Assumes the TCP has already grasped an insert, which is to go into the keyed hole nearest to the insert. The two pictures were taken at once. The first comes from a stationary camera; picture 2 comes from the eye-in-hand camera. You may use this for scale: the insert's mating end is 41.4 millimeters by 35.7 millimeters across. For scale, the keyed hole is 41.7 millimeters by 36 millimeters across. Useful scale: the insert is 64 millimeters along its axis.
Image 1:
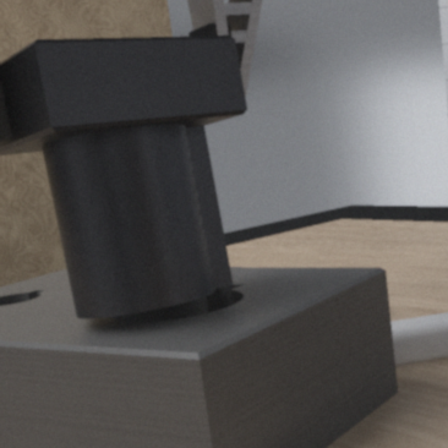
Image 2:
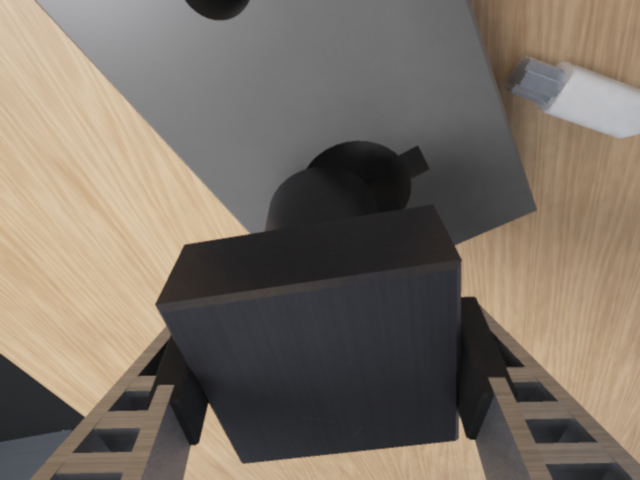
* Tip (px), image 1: (147, 302)
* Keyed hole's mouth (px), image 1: (178, 304)
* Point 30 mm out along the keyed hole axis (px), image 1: (162, 197)
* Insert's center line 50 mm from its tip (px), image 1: (110, 113)
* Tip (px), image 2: (323, 217)
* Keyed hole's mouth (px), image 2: (355, 192)
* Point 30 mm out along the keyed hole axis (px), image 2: (365, 253)
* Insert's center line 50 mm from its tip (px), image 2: (327, 331)
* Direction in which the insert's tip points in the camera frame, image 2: [-0.01, -0.55, 0.84]
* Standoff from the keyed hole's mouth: 4 mm
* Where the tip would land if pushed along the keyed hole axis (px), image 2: (323, 211)
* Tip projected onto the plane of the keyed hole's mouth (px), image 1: (149, 316)
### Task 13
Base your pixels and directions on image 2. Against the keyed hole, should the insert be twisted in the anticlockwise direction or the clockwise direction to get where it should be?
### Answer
anticlockwise
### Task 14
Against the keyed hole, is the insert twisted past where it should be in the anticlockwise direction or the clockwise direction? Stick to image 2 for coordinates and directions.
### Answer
clockwise
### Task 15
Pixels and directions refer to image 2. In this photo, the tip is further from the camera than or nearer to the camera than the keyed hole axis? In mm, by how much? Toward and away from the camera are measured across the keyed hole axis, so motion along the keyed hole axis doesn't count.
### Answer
Further, 6 mm
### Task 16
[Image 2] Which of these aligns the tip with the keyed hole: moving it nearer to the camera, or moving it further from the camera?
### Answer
Nearer
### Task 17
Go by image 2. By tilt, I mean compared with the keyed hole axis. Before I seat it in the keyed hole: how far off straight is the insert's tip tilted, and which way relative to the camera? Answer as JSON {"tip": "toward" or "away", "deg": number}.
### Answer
{"tip": "away", "deg": 6}
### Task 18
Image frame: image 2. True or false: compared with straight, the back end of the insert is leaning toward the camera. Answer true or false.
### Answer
true
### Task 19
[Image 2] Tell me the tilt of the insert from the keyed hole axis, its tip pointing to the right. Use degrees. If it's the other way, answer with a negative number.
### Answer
0
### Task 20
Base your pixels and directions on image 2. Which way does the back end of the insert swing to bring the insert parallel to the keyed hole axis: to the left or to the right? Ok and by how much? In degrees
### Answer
0°
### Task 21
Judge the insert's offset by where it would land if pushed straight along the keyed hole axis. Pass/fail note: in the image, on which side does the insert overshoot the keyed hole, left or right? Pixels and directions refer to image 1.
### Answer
Left
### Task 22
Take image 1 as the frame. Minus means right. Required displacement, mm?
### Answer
-8 mm
